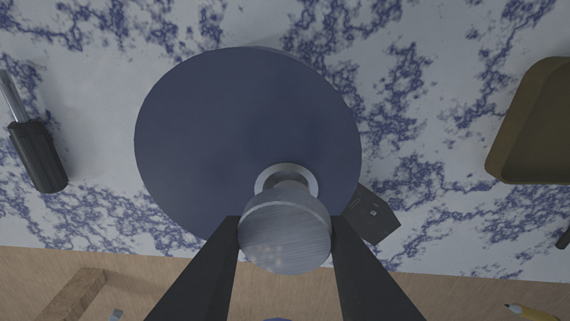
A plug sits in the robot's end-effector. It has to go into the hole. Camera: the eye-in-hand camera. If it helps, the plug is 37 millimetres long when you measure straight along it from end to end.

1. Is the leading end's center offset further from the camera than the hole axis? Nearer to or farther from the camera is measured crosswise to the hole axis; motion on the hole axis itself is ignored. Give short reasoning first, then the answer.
Leading end at [290, 198], hole at [286, 191]
Gap along the axis ≈ 17.2 mm
Pushed straight in, it lands at [290, 183]
Its miss has a component of 7.9 px nearer to the camera
Scale that way ≈ 1.21 px/mm
Offset = 7.9 / 1.21 = 6.5 mm
Answer: no
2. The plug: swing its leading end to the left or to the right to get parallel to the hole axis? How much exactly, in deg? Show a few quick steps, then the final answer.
Leading end at [290, 198]
30 mm back along its center line: [285, 232]
If it were straight, that would be at [291, 233]
The difference has a component of 6.9 px to the left
At about 1.98 px/mm, that's 6.9 / 1.98 = 3.5 mm
Its rear end leans asin(3.5 / 30) = 7° that way, so its leading end points to the right
Answer: 7° left
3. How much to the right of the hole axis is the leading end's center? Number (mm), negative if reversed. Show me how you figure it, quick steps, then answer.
Leading end at [290, 198], hole at [286, 191]
Gap along the axis ≈ 17.2 mm
Pushed straight in, it lands at [290, 183]
Its miss has a component of 4.0 px to the right
Scale that way ≈ 1.44 px/mm
Offset = 4.0 / 1.44 = 2.8 mm
Answer: +2.8
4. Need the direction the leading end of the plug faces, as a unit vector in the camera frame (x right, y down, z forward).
[0.12, -0.43, 0.89]
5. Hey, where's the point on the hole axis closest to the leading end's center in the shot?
[286, 206]
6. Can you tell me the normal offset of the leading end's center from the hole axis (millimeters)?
7.0
